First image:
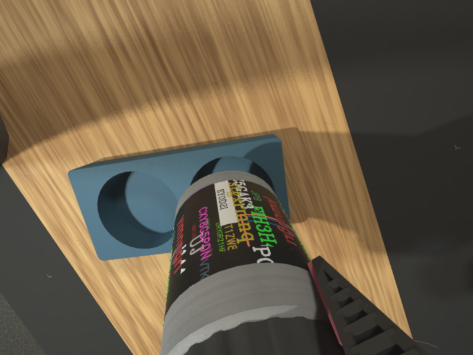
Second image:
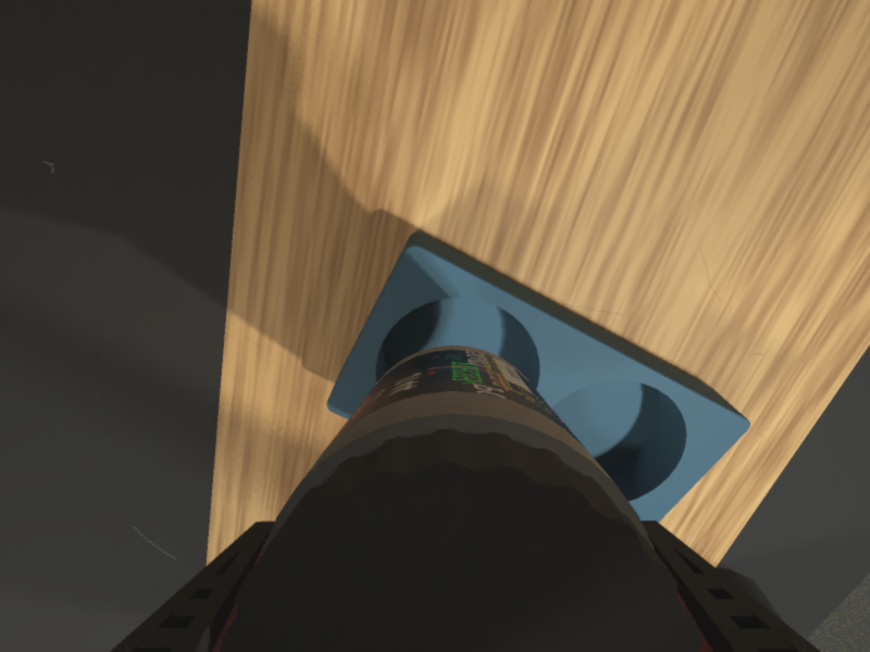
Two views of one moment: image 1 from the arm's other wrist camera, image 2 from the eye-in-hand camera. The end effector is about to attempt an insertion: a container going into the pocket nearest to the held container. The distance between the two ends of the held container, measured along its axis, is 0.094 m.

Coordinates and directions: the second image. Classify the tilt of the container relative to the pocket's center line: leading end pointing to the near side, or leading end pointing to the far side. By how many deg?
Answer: far side, 17°
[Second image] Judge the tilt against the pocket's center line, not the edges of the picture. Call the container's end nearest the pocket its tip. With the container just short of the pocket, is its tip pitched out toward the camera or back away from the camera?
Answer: Back away from the camera
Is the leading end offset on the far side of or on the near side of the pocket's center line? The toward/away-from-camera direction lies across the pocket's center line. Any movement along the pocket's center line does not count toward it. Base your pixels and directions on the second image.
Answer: far side
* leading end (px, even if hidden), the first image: (227, 214)
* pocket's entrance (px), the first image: (231, 199)
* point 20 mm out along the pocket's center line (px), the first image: (229, 209)
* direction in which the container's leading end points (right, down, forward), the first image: [-0.15, -0.48, 0.86]
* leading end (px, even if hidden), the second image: (453, 437)
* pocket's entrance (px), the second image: (457, 375)
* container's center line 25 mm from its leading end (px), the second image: (453, 467)
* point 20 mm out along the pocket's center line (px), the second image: (459, 401)
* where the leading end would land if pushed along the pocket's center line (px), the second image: (450, 382)
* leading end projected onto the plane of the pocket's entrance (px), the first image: (232, 193)
